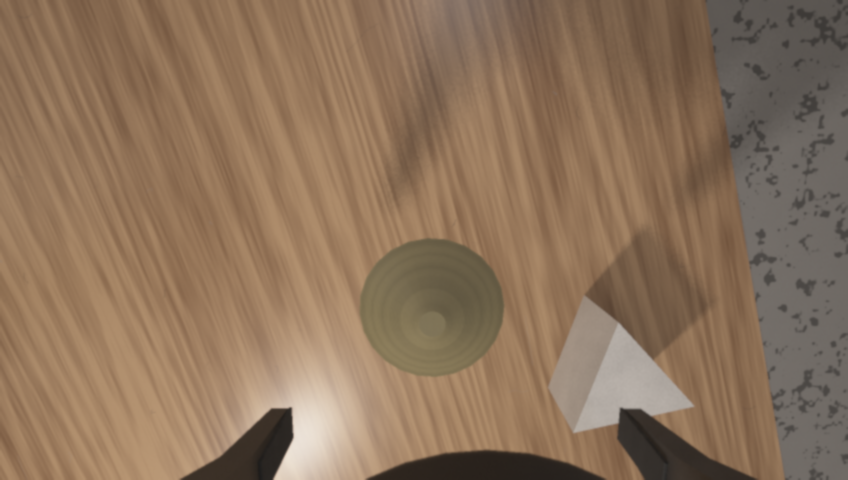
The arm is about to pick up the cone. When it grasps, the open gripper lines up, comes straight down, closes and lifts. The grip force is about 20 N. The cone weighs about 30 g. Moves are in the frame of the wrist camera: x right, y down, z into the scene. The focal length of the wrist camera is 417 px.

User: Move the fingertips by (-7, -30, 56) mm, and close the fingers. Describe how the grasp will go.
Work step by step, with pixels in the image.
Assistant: Open fingertips: (316, 306) and (547, 306)
Their height above the table: 13 mm
Way in: clear.
The fingers overlap it by 7 mm from their tips.
They meet a corner or a slope.
That's too steep for friction to hold.
Answer: It slips out of the fingers as they lift.

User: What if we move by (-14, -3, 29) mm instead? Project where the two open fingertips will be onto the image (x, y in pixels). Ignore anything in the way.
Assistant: (281, 384) and (551, 385)

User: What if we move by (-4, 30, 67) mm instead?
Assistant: (328, 422) and (547, 423)
